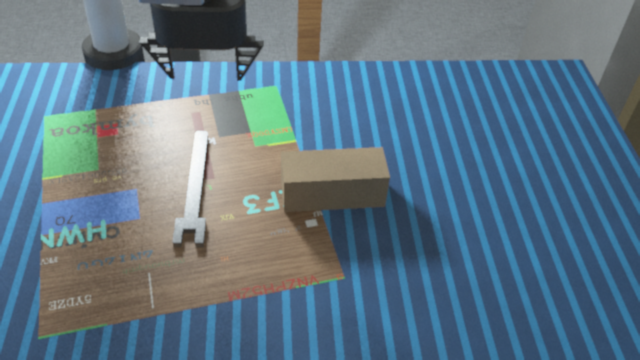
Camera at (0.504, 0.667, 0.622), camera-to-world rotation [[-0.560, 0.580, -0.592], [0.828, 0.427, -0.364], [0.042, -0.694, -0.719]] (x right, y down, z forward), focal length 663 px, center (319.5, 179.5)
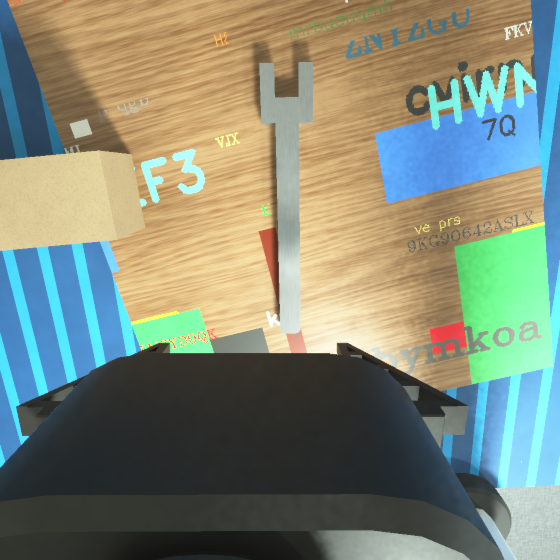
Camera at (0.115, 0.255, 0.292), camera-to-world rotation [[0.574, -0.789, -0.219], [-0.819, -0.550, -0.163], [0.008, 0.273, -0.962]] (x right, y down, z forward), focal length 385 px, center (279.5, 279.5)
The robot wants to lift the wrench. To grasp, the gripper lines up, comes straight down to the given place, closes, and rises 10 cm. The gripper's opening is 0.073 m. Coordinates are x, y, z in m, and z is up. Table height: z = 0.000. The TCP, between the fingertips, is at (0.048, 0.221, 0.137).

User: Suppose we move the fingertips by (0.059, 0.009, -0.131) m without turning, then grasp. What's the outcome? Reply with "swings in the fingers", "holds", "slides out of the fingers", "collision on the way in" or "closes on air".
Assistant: holds

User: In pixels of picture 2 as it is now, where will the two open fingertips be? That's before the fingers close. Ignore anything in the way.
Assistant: (249, 200) and (349, 201)

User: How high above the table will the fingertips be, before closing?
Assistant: 0.006 m
